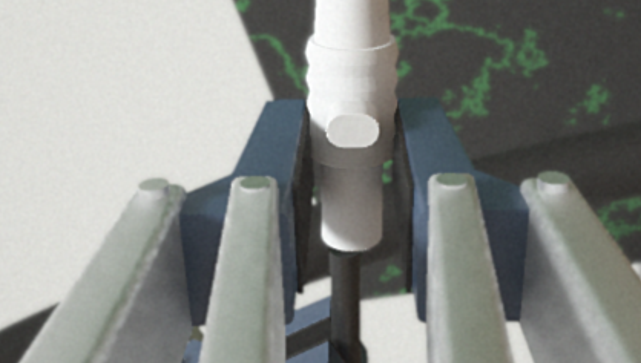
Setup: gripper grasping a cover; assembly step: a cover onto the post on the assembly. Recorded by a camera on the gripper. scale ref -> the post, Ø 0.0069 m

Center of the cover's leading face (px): (351, 235)
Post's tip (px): (345, 249)
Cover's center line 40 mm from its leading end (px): (352, 58)
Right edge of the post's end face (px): (360, 249)
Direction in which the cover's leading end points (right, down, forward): [0.00, 0.92, 0.39]
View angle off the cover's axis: 59°

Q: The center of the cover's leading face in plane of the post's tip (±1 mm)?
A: No
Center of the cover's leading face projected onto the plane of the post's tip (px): (352, 251)
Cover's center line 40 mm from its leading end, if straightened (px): (350, 58)

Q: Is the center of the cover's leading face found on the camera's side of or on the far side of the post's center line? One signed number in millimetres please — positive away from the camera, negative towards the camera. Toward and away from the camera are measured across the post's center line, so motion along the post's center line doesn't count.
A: -1

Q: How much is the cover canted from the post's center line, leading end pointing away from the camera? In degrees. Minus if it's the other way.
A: 0

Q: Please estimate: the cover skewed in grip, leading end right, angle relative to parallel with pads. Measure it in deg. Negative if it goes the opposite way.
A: -1
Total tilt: 1°
